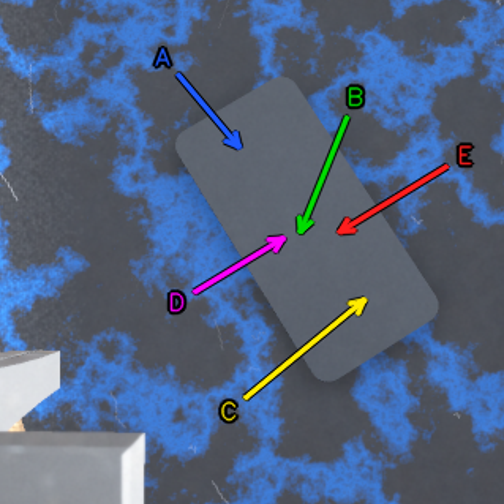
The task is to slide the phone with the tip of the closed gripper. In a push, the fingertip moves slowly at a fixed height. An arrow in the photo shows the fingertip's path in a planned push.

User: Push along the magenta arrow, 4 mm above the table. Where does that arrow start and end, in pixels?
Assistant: From [195, 291] to [282, 238]

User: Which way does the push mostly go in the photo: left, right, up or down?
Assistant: right

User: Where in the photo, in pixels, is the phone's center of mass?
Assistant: [303, 225]

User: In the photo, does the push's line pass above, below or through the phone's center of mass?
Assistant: Through it

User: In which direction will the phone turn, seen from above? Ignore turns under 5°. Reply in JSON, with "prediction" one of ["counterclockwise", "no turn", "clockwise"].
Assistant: {"prediction": "no turn"}
